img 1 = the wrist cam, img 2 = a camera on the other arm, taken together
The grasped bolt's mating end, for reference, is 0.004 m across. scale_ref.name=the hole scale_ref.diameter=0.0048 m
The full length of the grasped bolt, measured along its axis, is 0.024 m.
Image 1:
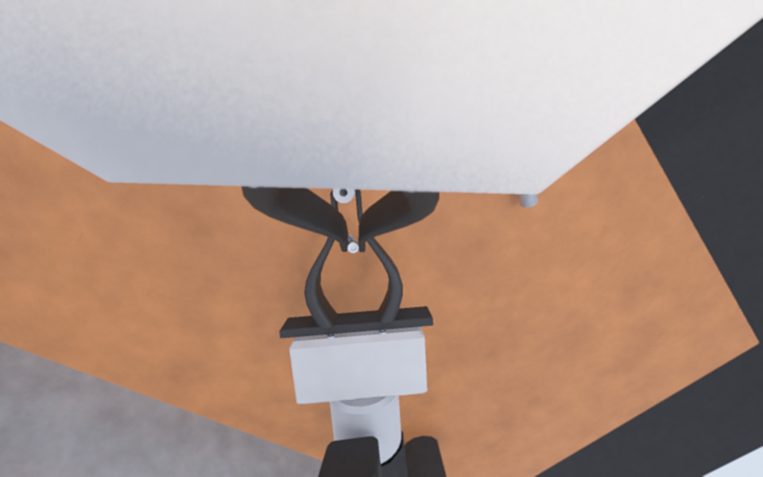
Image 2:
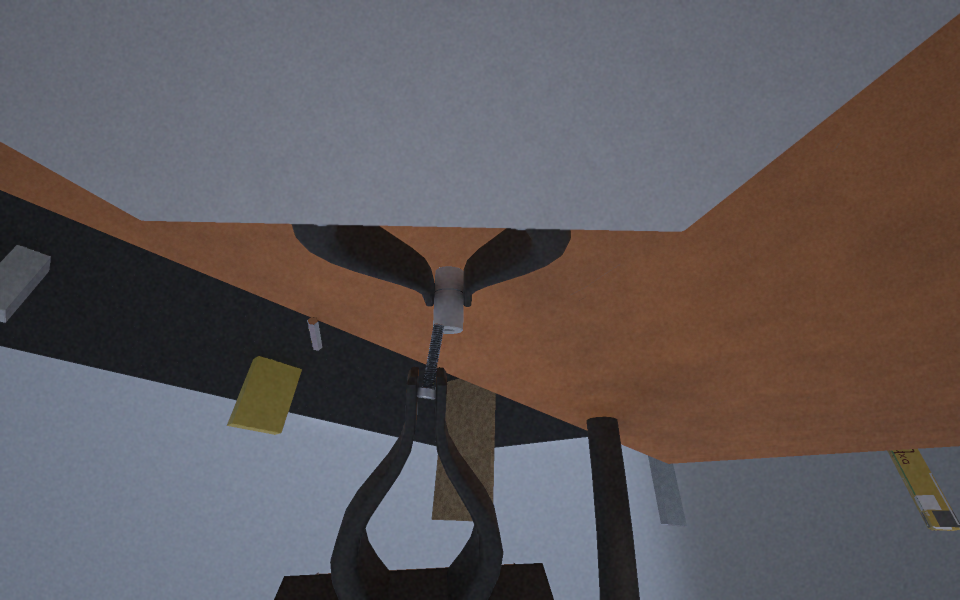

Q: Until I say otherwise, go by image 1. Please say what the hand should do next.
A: Tilt the grasped bolt's back end 7.8° left, pivoting on its tip. Shift the grasped bolt 3 mm left and 26 mm up in the image. Then slide it straight in.
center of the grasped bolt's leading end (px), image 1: x=349, y=237
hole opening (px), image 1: x=343, y=192
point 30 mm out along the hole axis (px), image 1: x=338, y=195
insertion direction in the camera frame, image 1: [-0.04, -0.21, 0.98]
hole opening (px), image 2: x=447, y=330
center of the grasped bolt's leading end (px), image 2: x=439, y=325
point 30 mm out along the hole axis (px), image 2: x=445, y=406
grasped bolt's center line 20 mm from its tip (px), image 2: x=428, y=384
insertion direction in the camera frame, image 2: [0.00, -0.95, 0.31]
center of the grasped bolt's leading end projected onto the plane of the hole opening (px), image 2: x=439, y=312
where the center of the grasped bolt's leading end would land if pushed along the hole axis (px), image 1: x=350, y=236
